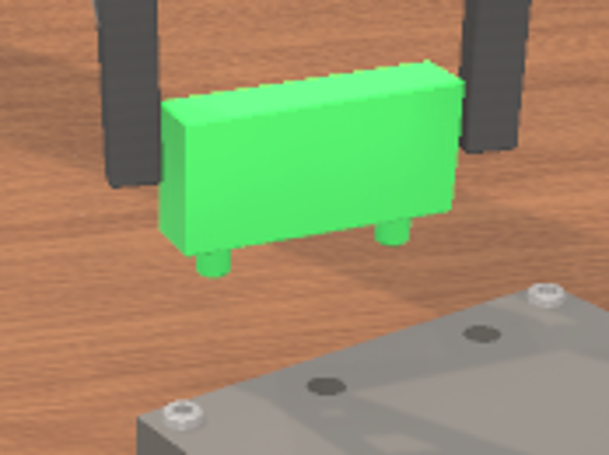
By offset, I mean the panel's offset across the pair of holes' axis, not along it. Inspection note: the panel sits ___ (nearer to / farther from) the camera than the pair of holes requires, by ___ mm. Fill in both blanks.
Farther from, 16 mm

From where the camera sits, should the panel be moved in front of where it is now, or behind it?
in front

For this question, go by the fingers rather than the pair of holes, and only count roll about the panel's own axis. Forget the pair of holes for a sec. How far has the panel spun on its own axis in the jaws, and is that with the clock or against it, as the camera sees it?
12.6 degrees against the clock

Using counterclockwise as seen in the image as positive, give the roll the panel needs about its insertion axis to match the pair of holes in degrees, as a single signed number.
12.5

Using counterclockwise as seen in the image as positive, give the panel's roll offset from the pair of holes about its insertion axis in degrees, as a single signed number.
-12.5

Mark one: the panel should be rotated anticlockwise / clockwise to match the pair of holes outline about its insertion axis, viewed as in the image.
anticlockwise

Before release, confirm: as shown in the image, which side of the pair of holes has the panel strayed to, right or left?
Left
